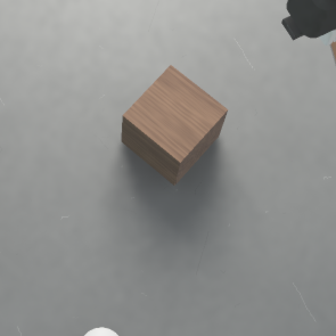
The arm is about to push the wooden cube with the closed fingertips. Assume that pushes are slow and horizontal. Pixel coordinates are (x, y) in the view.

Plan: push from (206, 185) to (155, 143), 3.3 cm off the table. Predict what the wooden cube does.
It slides, and turns clockwise by about 40° (seen from above).
